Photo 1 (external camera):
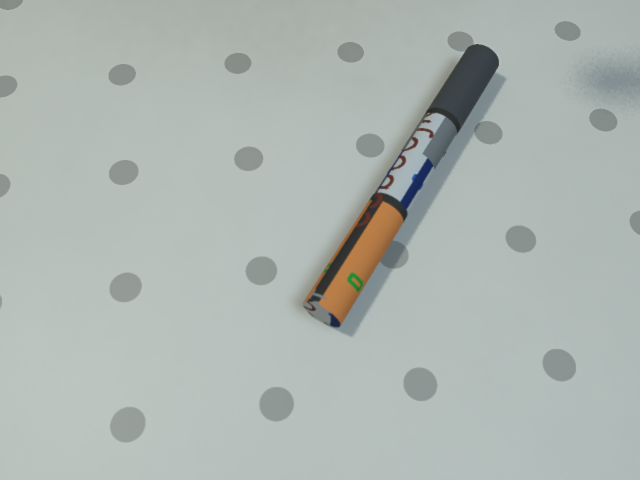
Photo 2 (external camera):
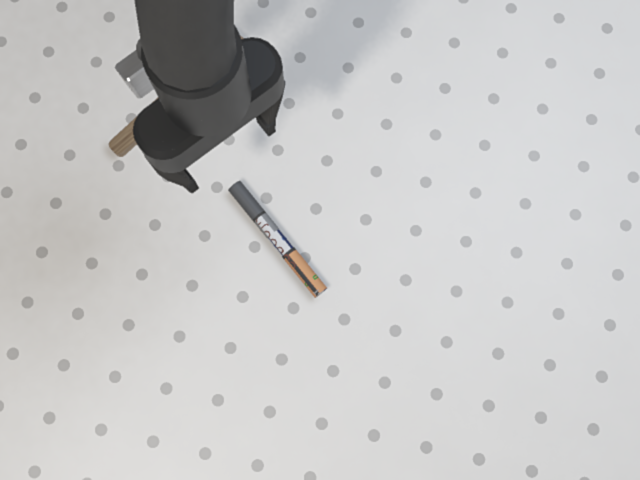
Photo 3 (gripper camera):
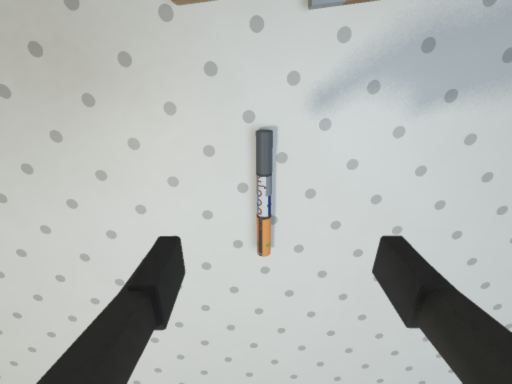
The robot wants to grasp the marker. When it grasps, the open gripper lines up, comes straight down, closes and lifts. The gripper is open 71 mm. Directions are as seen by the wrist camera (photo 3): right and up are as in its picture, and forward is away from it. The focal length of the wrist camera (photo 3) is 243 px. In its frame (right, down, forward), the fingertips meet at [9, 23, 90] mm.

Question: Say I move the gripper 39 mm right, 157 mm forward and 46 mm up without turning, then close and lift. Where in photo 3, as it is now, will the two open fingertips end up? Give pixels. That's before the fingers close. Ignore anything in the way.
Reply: [268, 169] and [337, 169]

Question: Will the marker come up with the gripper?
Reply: No

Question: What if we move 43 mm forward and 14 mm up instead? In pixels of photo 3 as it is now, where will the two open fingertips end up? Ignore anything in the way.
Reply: [207, 208] and [336, 208]

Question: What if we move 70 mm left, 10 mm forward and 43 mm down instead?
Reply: [19, 354] and [193, 352]

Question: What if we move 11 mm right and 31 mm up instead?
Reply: [214, 171] and [405, 171]

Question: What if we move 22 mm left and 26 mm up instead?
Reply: [123, 185] and [315, 185]
